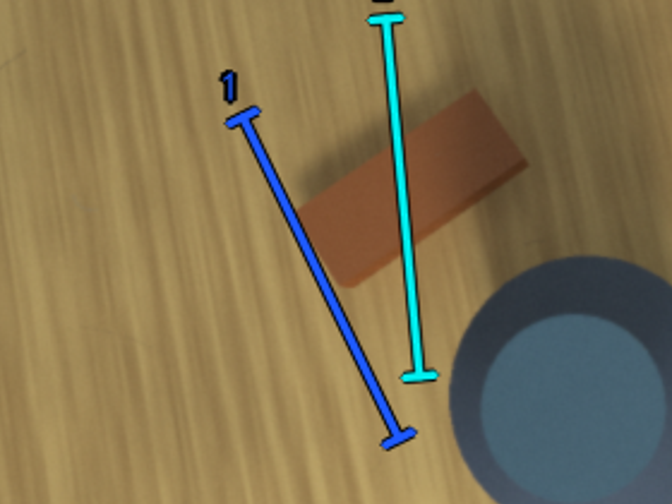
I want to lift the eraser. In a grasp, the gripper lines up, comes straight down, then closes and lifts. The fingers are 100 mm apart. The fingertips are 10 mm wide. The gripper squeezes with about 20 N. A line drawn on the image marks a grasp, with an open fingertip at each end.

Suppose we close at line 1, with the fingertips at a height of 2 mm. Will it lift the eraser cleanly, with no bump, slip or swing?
No.
